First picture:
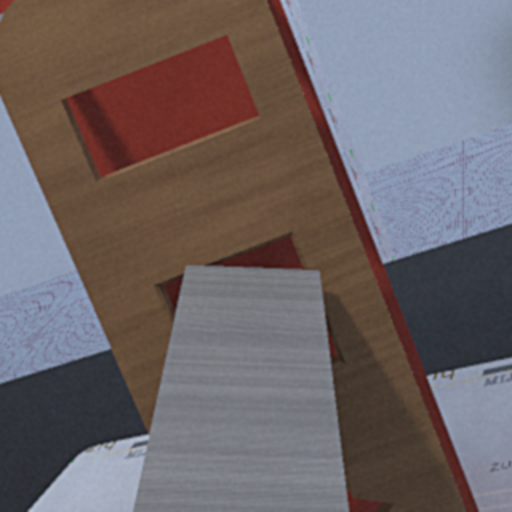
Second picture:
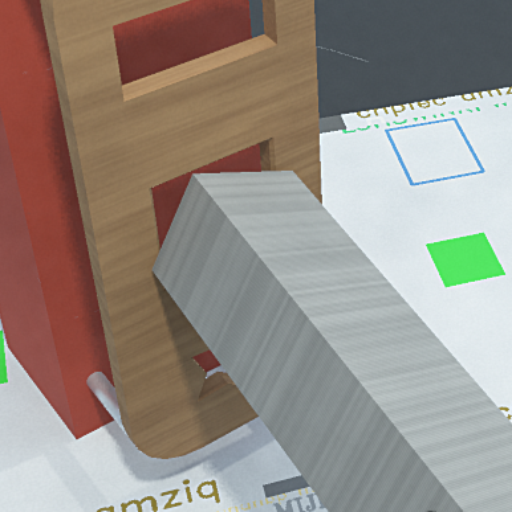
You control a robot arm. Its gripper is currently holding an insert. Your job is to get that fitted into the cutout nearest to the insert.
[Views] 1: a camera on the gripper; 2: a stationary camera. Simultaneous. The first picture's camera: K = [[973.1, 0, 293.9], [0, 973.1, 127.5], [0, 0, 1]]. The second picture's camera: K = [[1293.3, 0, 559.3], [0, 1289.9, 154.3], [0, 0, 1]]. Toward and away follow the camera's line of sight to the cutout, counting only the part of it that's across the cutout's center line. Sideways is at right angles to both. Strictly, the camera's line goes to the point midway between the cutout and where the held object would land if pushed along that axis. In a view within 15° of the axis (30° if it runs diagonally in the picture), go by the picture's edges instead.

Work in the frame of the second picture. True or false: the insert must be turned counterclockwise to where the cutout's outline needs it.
True

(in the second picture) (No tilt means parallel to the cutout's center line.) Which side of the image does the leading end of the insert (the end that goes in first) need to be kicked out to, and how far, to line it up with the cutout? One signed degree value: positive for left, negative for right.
5°

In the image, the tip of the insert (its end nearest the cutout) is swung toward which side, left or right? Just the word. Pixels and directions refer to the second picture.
right

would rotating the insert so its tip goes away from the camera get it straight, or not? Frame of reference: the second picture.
yes
